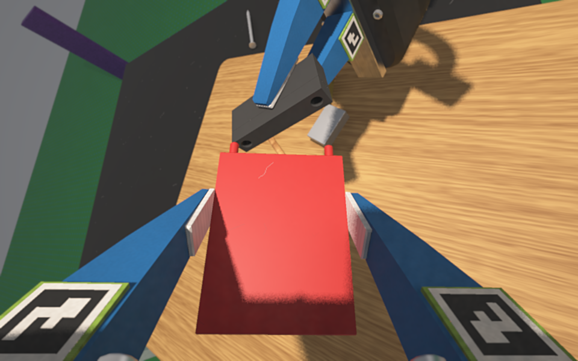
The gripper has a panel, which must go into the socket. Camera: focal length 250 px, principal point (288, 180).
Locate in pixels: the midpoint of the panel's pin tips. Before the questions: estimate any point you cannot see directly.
(281, 145)
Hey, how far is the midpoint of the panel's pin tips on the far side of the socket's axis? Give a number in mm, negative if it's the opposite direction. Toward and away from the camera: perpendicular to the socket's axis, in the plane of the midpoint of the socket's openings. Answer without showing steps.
+0.1
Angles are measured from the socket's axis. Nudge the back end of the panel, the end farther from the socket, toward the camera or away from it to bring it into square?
Toward the camera
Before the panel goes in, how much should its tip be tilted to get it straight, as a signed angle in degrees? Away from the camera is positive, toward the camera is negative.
+5.5°
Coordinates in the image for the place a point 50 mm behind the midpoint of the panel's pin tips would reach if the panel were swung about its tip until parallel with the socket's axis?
(295, 253)
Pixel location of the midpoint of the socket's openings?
(278, 124)
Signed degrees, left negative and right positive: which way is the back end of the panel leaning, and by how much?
-7.4°
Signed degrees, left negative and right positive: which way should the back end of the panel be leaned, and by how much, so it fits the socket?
+7.4°
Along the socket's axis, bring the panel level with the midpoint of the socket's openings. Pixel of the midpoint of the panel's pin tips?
(279, 124)
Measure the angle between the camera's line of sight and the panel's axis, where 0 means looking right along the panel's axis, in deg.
58.7 degrees
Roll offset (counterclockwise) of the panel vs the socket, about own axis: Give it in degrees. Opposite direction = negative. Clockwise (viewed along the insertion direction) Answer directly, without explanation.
-38.1
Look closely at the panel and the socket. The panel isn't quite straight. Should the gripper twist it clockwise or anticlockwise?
anticlockwise
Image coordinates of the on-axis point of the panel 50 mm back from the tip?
(278, 257)
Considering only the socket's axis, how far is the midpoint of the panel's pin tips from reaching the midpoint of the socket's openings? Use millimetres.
12.5 mm
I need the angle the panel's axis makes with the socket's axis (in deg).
9.2 degrees
